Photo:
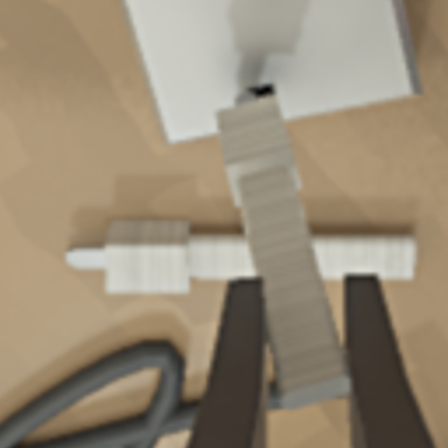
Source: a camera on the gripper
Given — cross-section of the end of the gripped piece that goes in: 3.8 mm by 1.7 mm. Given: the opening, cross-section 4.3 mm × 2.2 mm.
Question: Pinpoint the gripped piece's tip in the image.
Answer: (243, 95)
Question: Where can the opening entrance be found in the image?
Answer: (261, 91)
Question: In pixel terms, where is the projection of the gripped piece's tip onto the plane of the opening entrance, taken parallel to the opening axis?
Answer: (243, 94)
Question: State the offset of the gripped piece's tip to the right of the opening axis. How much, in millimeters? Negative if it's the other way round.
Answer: -3.0
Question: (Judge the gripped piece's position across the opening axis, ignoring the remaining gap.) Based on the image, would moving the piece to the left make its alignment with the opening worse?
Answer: Yes
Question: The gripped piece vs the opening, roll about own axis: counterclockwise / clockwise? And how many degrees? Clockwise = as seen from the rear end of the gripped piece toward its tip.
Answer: Can't tell exactly from this view: somewhere between 25 degrees clockwise and 18 degrees counterclockwise. A closer look or another angle would help.
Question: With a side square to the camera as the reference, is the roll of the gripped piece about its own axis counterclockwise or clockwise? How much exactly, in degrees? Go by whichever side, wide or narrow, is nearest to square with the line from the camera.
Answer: Hard to tell from this view: somewhere between 13 degrees clockwise and 29 degrees counterclockwise. I'd look again from closer, or from another side.
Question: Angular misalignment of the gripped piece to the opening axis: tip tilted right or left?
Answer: left
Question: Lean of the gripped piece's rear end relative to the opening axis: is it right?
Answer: yes
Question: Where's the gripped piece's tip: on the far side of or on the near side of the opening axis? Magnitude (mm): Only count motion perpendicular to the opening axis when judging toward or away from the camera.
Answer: 0.7 mm to the far side
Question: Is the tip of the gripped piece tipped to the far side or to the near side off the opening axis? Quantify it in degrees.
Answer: 1 degree to the far side
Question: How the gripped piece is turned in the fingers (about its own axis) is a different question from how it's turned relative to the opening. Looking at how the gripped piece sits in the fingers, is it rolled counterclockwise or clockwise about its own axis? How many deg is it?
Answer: Hard to tell from this view: somewhere between 9 degrees clockwise and 33 degrees counterclockwise. I'd look again from closer, or from another side.
